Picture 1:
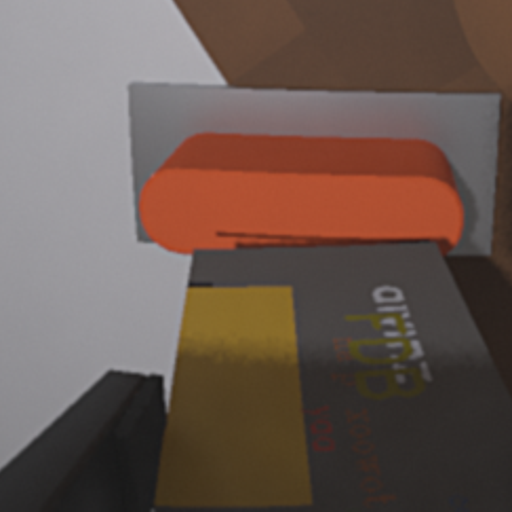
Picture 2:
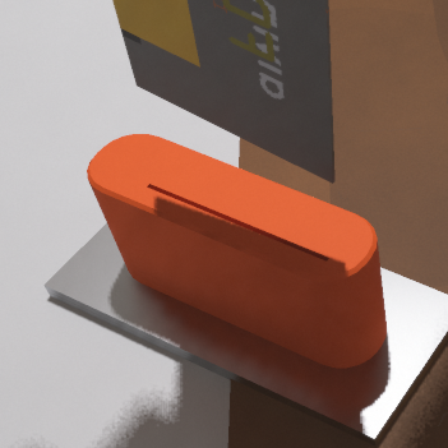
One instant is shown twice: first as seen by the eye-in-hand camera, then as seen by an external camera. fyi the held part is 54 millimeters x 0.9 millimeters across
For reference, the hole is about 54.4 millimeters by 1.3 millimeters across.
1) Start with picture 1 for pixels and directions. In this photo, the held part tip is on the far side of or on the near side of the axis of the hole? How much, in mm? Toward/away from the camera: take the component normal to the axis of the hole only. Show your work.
Picture 1: tip at [315, 248], hole at [322, 238]
Picture 2: tip at [234, 133], hole at [235, 221]
Let g be the gap along the axis, d the offset away from picture 1's camera, and s the offset to the right in picture 1
s ≈ -1.1 mm
In picture 1 it looks 2.4 mm out along the axis: 0.4 g + 0.92 d + 0.01 s = 2.4
In picture 2 it looks 19.4 mm out along the axis: 0.72 g - 0.39 d - 0.58 s = 19.4
Solving: g = 22.2 mm, d = -7.0 mm
Final answer: Near side, 7.0 mm

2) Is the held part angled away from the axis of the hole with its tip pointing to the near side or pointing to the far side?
Near side
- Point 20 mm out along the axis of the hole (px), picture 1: [316, 272]
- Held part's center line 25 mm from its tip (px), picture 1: [324, 307]
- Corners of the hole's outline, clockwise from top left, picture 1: [219, 231], [426, 238], [426, 243], [219, 236]
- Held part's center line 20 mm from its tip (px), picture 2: [223, 68]
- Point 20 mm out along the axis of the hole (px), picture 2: [217, 159]
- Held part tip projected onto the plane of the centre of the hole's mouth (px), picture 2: [252, 202]
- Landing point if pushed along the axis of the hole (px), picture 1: [322, 212]
